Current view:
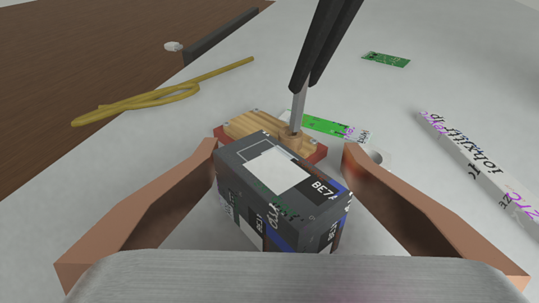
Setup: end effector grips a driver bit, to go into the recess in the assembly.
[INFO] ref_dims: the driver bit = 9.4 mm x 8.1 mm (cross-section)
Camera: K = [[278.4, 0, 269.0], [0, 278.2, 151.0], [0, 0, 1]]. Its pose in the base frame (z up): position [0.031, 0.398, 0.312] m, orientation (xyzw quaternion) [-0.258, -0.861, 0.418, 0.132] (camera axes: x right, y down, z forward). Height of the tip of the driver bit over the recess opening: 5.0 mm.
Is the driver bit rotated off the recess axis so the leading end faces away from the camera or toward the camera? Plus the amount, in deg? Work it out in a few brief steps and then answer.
If it were straight, the driver bit would be seen about 57° from end-on
It's seen about 49° from end-on
Its top leans 57 - 49 = 8° toward the camera, so its leading end points away from the camera
So: 8° away
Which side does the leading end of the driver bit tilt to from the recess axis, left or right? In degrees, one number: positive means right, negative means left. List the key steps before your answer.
Leading end at [294, 128]
30 mm back along its center line: [300, 95]
If it were straight, that would be at [297, 91]
The difference has a component of 2.5 px right
At about 1.5 px/mm, that's 2.5 / 1.5 = 1.7 mm
Its top leans asin(1.7 / 30) = 3° that way, so its leading end points left
So: -3
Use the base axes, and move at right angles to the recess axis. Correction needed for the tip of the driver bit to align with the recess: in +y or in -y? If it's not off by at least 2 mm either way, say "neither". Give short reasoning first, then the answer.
Move right ≈ -2.7 mm, along [-0.77, 0.64, 0.00]
Move away from the camera ≈ 2.4 mm, along [-0.64, -0.77, 0.00]
y: -2.7 × 0.64 + 2.4 × -0.77 = -3.6 mm
So: -y
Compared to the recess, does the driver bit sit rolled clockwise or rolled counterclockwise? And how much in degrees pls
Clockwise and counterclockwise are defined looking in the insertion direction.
Can't tell exactly from this view: probably between 20° clockwise and 15° counterclockwise. A closer look or another angle would help.
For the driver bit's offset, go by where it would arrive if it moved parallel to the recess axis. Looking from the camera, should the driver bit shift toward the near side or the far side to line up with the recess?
Far side
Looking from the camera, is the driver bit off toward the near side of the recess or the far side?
Near side
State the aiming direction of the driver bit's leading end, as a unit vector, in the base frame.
[-0.05, -0.14, -0.99]
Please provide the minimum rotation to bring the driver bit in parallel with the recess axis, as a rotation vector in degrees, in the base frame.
[8, -3, 0]
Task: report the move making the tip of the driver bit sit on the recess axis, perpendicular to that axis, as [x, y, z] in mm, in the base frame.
[0.6, -3.6, 0.0]
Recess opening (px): [290, 132]
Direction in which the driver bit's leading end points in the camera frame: [-0.05, 0.69, 0.72]
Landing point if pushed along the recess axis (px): [294, 134]
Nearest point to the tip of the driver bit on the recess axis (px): [291, 126]
